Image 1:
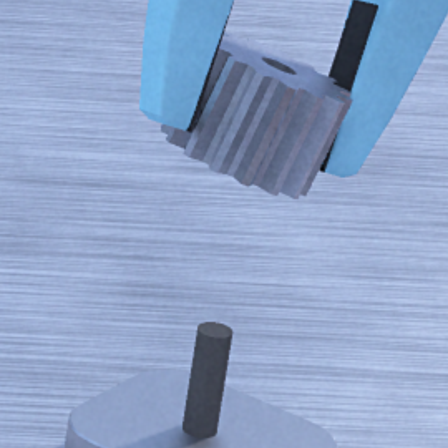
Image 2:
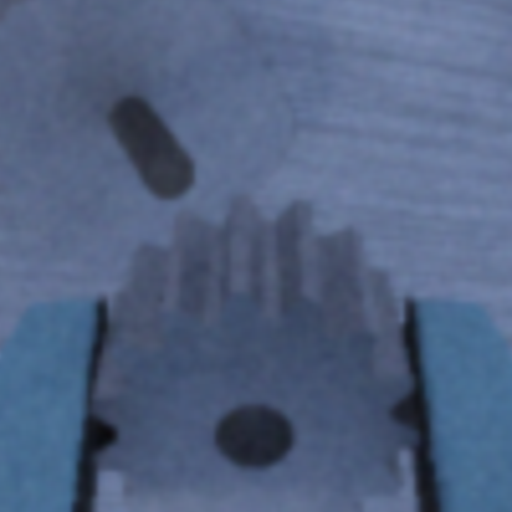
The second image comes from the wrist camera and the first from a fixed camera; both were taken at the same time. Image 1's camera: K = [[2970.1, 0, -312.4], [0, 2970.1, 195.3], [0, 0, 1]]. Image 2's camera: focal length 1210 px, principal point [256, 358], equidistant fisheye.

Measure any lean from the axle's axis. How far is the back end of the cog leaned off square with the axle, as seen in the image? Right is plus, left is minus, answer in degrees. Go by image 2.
-18°
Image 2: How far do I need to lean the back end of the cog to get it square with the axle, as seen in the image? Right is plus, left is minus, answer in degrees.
18°
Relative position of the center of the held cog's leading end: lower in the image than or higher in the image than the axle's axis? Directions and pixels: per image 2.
Lower
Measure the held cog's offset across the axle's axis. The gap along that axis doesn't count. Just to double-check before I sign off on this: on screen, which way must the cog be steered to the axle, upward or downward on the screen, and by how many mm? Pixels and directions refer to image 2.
Upward, 3.2 mm
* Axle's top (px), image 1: [215, 329]
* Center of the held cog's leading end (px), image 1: [233, 160]
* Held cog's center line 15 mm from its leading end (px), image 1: [265, 93]
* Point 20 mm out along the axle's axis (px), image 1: [229, 240]
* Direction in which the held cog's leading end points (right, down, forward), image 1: [-0.37, 0.88, 0.30]
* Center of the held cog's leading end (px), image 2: [254, 325]
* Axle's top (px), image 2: [170, 175]
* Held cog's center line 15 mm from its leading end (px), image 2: [254, 401]
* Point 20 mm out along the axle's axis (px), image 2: [212, 238]
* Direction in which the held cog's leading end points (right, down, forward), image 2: [0.00, -0.53, 0.85]
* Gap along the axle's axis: 36.0 mm
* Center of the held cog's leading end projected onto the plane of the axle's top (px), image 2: [171, 196]
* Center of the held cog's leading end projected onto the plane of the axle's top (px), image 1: [208, 322]
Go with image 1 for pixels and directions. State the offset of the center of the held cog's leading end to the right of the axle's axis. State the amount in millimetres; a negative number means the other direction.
-1.6
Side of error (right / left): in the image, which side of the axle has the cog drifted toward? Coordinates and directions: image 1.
Left
